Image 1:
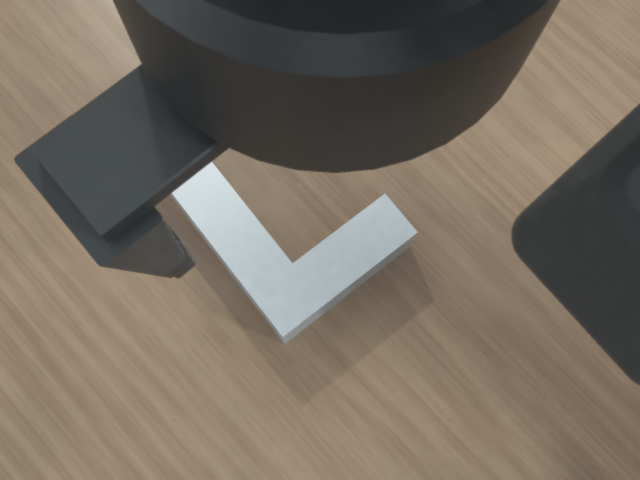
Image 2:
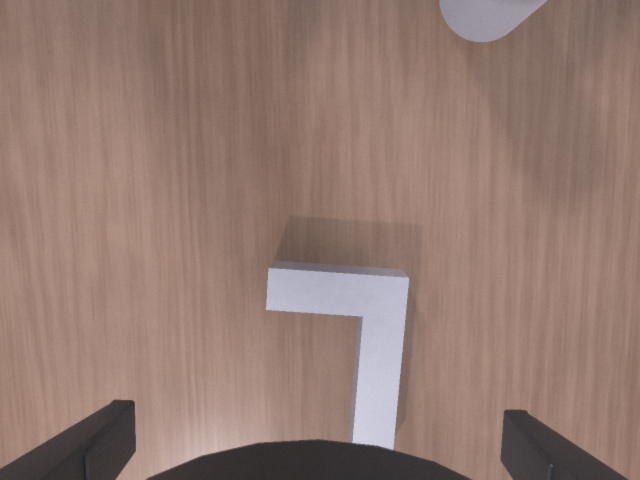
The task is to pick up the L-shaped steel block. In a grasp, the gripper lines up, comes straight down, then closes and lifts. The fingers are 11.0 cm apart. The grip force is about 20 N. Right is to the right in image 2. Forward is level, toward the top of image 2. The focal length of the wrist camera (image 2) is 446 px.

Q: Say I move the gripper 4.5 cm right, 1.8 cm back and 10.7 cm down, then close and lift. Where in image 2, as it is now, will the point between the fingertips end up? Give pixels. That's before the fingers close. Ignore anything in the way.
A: (404, 356)

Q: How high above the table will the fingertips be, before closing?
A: 1.5 cm

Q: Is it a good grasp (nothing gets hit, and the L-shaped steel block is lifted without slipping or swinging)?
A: Yes.

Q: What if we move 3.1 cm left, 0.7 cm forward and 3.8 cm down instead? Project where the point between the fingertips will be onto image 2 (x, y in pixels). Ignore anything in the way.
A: (239, 358)
